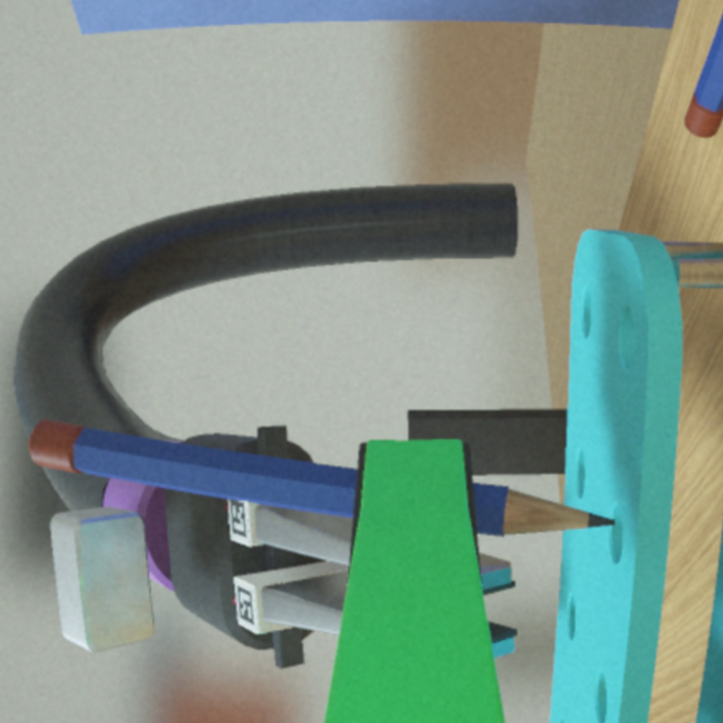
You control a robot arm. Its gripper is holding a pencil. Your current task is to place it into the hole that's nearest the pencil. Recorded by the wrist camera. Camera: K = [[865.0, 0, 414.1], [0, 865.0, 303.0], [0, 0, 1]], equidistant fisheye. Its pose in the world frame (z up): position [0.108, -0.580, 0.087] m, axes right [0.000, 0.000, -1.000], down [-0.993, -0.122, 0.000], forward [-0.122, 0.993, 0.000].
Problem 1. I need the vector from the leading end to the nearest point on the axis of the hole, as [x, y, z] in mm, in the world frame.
[-2.2, 0.2, 0.0]
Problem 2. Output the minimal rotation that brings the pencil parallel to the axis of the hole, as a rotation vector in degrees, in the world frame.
[12, -3, 0]
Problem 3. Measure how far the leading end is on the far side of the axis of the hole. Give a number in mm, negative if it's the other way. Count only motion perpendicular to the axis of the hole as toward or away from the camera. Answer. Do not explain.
-1.0
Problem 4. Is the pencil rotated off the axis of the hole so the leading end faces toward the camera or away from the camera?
Toward
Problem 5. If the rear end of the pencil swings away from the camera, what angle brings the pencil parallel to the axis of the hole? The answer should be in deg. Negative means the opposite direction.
-10
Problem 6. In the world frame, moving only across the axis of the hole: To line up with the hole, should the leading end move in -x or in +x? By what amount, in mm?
-x, 2.2 mm
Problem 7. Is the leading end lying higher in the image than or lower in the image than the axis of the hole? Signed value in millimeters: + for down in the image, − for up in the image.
-2.0
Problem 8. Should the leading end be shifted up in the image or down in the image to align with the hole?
Down
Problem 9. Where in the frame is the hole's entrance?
[615, 533]
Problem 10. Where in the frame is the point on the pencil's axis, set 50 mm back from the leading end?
[354, 493]
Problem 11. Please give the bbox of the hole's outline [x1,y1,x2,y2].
[609, 504, 622, 562]
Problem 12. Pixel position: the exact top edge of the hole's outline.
[614, 504]
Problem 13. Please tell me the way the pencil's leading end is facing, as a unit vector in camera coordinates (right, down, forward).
[0.98, 0.08, -0.19]
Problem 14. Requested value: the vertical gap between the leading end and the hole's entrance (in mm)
0.3 mm
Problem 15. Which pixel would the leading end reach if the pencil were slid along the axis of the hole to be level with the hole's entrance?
[616, 522]
